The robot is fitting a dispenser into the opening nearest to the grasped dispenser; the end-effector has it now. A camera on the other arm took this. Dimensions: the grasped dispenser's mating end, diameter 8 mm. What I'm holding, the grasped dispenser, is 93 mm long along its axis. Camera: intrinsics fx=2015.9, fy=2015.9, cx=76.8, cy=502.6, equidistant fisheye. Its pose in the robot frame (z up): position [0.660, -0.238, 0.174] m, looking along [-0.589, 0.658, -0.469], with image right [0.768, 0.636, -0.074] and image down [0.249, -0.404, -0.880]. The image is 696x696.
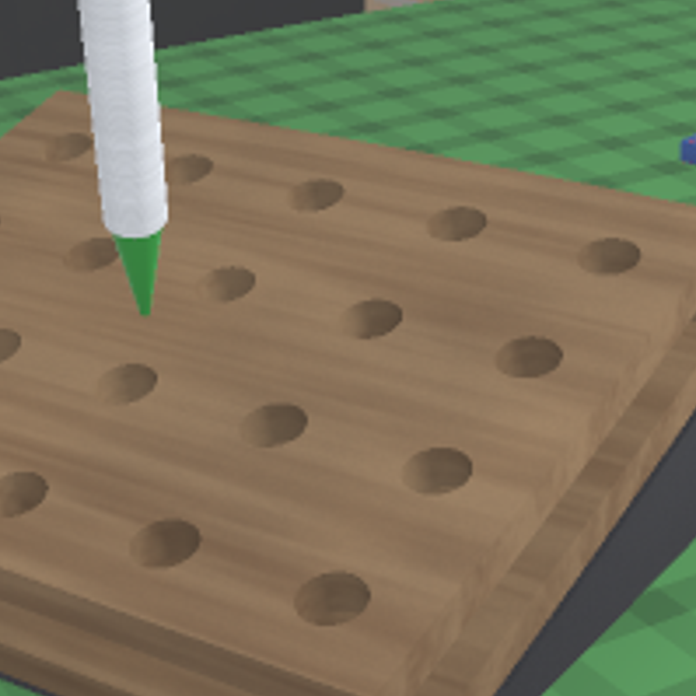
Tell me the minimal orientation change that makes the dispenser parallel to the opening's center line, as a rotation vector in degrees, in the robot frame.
[-2, -11, -3]

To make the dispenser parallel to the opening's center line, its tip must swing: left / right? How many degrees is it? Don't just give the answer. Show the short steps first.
Tip at [145, 313]
50 mm back along its center line: [118, 48]
If it were straight, that would be at [68, 29]
The difference has a component of 41.9 px right
At about 7.18 px/mm, that's 41.9 / 7.18 = 5.8 mm
Its tail end leans asin(5.8 / 50) = 7° that way, so its tip points left
Final answer: right, 7 degrees

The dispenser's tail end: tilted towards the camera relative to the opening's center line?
yes

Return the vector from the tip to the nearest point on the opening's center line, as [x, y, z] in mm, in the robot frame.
[-9.9, 1.3, 0.3]

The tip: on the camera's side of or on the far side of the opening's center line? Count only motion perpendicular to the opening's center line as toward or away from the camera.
camera's side

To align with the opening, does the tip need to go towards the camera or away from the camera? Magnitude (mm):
away, 8.0 mm

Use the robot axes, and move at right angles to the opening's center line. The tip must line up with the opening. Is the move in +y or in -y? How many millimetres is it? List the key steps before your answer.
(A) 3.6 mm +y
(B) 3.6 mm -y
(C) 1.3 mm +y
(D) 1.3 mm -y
Move right ≈ -6.0 mm, along [0.70, 0.69, 0.18]
Move away from the camera ≈ 8.0 mm, along [-0.71, 0.68, 0.18]
y: -6.0 × 0.69 + 8.0 × 0.68 = 1.3 mm
Final answer: C
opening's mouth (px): [124, 384]
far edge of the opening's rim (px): [120, 365]
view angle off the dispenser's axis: 47 degrees
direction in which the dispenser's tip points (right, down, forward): [0.09, 0.66, 0.74]

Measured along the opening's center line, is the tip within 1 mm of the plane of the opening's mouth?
no
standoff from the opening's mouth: 17.7 mm
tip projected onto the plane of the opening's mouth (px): [168, 402]
